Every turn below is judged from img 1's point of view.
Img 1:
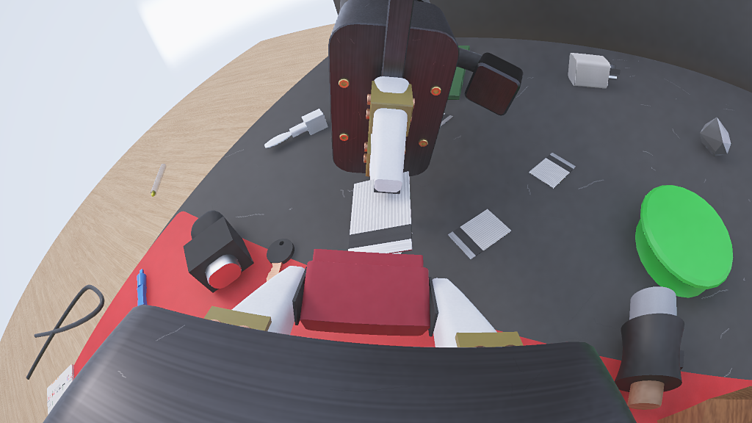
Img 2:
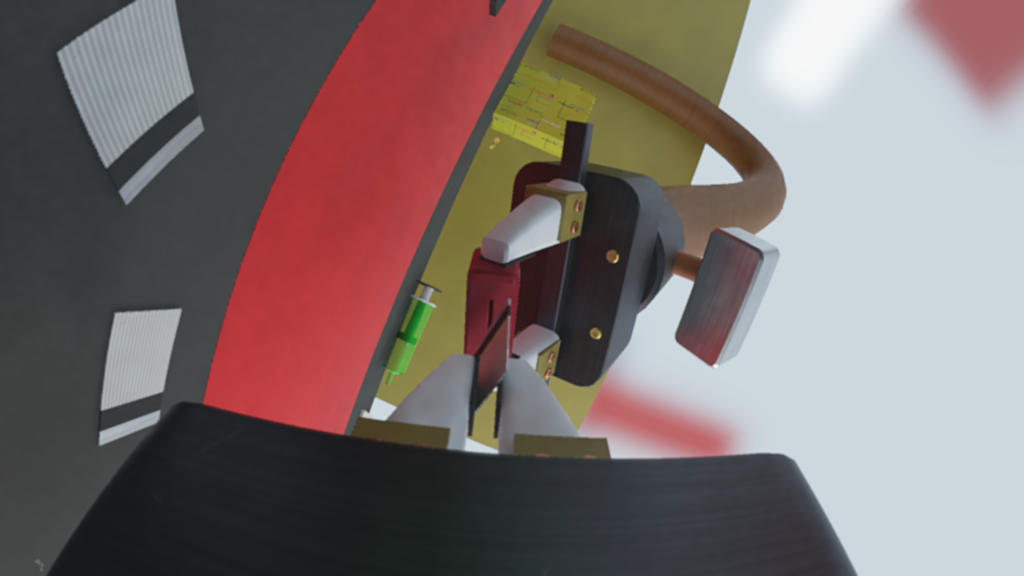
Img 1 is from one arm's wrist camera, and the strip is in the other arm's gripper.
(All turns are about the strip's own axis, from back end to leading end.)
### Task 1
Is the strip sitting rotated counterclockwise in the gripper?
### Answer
Yes
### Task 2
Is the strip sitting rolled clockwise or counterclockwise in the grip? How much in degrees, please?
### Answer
Counterclockwise, 26°
